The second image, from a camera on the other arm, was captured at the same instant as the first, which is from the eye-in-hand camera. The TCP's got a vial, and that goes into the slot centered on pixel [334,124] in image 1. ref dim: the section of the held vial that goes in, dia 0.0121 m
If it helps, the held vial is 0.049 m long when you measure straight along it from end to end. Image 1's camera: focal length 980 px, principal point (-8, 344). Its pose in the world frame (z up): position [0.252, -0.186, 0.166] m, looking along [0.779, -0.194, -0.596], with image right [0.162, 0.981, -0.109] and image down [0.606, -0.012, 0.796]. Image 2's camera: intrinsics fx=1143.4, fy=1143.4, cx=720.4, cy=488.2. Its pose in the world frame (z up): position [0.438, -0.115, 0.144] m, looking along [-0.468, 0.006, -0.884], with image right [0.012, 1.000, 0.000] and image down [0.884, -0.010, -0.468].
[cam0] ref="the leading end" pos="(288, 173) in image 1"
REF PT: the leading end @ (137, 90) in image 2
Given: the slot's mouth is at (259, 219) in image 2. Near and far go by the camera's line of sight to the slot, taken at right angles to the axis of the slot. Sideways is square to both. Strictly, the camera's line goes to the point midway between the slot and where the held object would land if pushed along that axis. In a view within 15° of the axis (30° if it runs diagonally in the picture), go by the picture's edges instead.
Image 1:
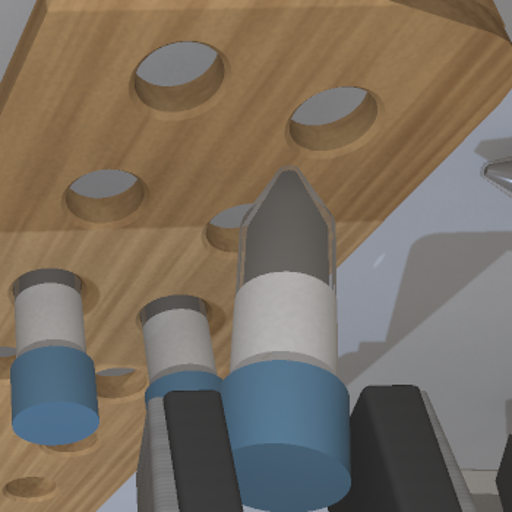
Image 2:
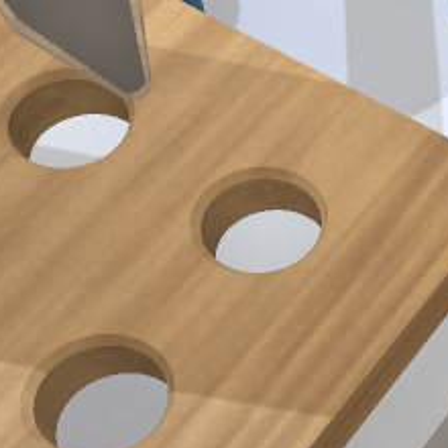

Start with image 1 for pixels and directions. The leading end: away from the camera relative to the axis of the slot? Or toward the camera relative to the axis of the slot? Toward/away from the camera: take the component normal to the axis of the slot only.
toward
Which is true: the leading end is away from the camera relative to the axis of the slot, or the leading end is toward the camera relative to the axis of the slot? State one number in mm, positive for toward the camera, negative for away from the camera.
7.4
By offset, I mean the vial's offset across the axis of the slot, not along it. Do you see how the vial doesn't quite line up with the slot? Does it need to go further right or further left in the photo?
It needs to go further right.
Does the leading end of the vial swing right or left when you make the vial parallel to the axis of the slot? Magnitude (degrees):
left, 10°
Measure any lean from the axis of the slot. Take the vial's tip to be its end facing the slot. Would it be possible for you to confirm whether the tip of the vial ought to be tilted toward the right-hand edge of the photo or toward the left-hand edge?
It ought to be tilted toward the left-hand edge.
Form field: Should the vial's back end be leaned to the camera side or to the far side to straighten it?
The back end should be leaned 8° to the far side.
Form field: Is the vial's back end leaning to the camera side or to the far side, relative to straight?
The back end leans 8° to the camera side.
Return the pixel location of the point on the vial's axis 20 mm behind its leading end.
(285, 281)
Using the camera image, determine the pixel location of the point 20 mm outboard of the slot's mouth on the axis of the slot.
(365, 226)
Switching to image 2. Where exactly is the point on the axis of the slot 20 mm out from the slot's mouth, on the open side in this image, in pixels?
(206, 85)
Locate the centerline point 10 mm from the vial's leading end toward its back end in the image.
(78, 4)
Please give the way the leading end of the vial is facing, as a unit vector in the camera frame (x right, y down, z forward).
[0.09, 0.48, 0.87]
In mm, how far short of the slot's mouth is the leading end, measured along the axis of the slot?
13.1 mm
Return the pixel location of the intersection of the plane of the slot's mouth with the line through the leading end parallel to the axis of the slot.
(178, 176)
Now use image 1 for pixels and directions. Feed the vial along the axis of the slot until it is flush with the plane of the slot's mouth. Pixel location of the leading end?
(271, 107)
